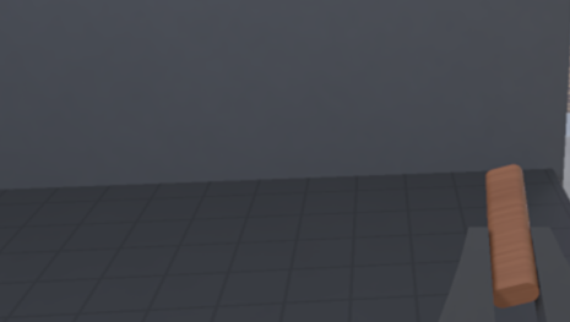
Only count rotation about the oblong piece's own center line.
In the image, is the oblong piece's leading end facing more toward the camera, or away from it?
away
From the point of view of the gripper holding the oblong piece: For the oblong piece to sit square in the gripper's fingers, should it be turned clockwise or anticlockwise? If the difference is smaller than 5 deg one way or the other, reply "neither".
clockwise
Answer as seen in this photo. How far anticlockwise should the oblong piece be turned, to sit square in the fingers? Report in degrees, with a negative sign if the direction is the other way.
-17
